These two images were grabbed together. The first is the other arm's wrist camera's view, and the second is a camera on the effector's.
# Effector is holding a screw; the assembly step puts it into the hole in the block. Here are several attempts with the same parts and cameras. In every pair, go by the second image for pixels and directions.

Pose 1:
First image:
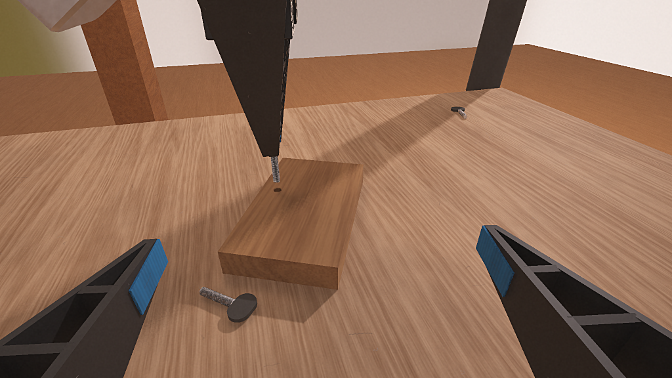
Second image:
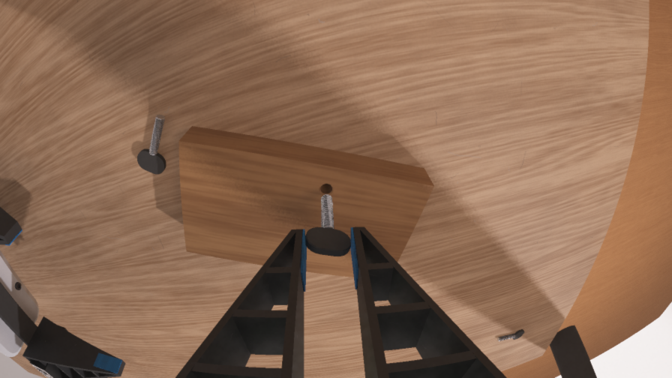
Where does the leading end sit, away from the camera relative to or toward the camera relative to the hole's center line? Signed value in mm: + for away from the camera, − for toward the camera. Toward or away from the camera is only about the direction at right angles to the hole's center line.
0

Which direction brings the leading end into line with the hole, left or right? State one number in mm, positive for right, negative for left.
0

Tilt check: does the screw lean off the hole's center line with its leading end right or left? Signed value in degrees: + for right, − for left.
0

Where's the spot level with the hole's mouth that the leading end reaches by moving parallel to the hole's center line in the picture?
(326, 189)

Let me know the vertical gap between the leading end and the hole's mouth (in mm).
6 mm

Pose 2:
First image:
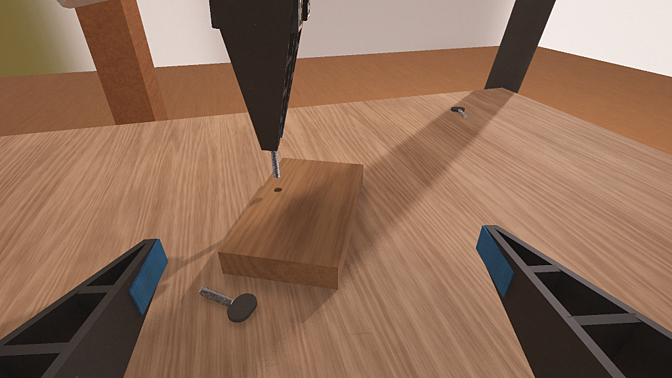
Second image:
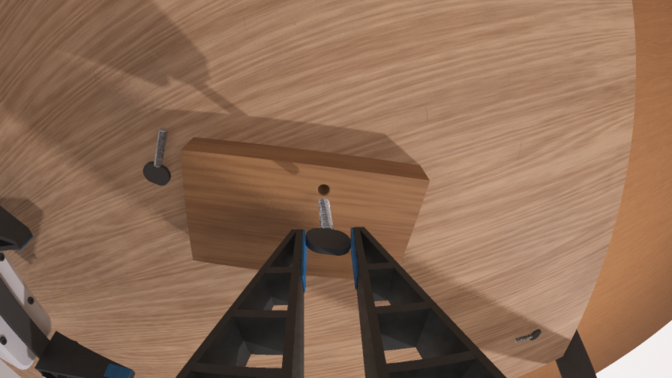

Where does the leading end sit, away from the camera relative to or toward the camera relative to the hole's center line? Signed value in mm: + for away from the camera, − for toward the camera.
0

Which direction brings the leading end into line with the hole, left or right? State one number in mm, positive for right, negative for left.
0

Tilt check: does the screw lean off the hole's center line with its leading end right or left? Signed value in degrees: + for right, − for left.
-3

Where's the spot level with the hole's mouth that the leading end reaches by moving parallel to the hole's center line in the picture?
(323, 190)

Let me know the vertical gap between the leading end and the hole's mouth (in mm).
9 mm

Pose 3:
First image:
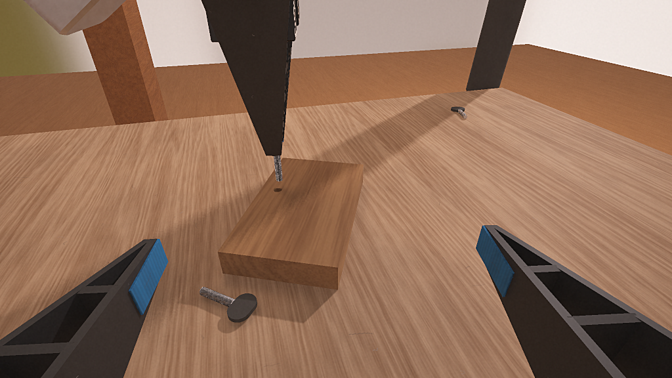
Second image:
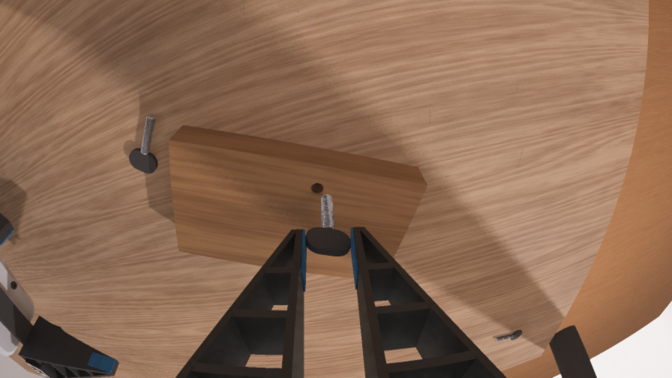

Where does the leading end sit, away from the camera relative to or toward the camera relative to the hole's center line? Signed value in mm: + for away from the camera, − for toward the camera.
1

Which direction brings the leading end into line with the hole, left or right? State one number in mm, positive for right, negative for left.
-3

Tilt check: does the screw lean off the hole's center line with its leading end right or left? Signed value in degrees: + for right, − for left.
0

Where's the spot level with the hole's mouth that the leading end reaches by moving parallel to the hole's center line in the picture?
(326, 191)

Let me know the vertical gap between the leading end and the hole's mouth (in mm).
5 mm

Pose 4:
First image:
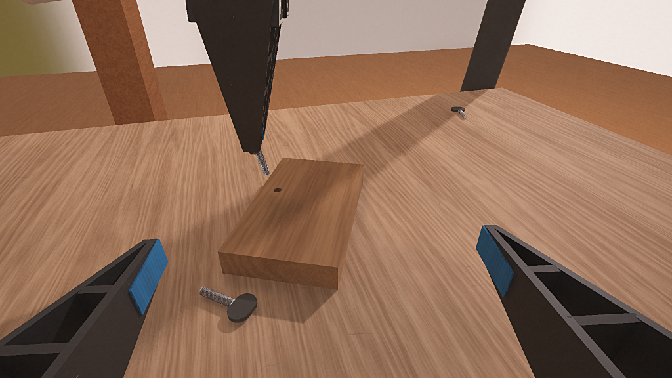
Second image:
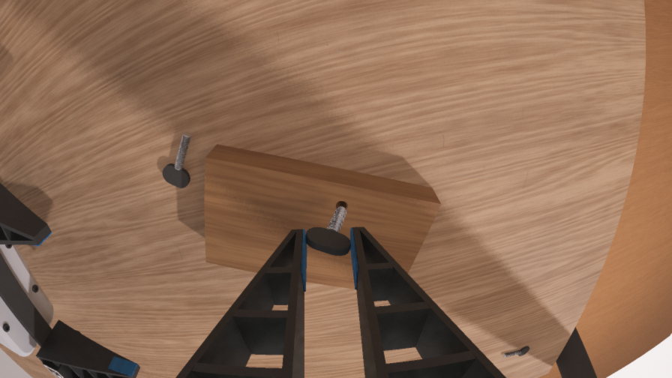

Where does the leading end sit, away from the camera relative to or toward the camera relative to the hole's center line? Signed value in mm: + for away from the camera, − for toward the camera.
-5

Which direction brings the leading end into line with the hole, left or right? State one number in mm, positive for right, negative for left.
0

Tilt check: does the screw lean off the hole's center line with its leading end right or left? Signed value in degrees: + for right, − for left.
11

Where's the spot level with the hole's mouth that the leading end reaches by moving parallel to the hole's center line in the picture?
(340, 195)

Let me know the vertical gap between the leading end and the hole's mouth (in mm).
11 mm
